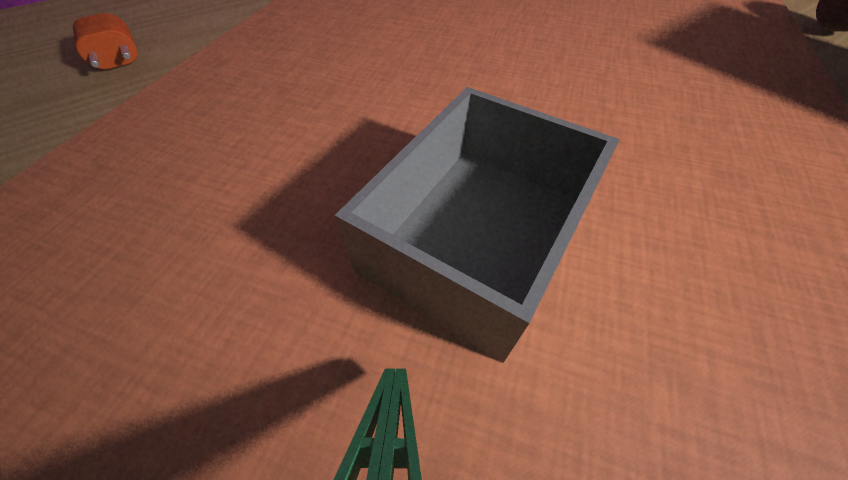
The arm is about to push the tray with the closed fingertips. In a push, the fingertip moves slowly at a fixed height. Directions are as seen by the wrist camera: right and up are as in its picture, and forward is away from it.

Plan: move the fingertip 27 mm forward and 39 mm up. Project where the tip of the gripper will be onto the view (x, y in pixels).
(400, 253)

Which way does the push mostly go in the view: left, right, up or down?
up

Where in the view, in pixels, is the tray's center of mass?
(481, 214)

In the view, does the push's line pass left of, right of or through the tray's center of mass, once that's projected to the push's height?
Left of it

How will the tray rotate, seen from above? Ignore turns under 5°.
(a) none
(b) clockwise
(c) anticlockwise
b

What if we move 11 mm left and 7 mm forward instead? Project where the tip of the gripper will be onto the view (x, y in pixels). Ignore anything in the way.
(366, 367)

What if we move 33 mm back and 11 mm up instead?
(383, 382)

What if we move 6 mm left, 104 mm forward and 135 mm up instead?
(399, 97)
